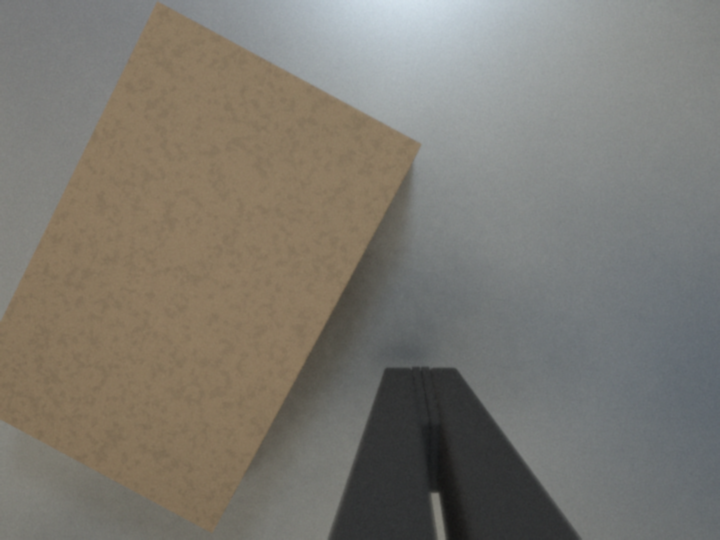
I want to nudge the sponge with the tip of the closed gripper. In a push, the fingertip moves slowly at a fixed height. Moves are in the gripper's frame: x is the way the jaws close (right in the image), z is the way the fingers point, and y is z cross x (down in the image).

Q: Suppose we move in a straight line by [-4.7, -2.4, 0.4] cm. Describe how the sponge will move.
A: It slides along with almost no turn.
